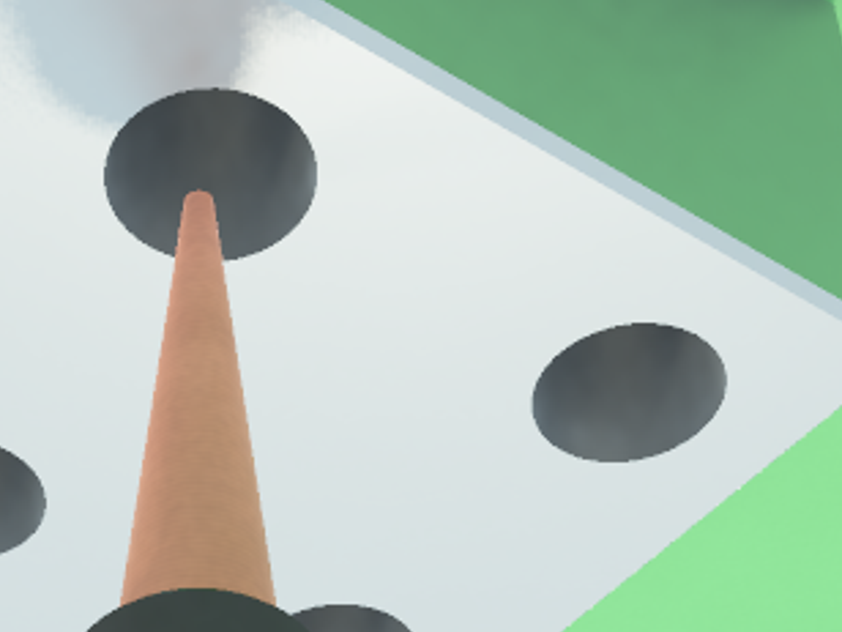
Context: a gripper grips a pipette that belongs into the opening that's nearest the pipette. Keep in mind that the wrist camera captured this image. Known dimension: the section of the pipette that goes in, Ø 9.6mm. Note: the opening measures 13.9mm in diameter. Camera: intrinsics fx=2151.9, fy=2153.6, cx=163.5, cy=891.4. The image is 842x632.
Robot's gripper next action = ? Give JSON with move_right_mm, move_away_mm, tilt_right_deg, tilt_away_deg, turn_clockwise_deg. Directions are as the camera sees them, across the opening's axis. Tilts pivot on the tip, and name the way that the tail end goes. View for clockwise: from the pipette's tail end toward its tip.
{"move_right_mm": 0.8, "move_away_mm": -1.0, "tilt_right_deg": 0, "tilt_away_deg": 0, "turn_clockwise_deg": 0}

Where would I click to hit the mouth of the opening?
(210, 178)

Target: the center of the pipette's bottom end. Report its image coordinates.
(198, 202)

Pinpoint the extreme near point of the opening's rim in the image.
(210, 88)

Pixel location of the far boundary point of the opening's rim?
(210, 262)

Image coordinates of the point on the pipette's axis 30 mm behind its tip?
(198, 554)

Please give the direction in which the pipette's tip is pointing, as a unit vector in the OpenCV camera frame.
[0.01, -0.84, 0.53]

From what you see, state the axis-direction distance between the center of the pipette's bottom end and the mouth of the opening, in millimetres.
1.1 mm

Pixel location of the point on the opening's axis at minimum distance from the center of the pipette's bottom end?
(210, 190)

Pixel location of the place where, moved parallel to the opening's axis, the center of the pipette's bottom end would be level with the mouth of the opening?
(198, 191)
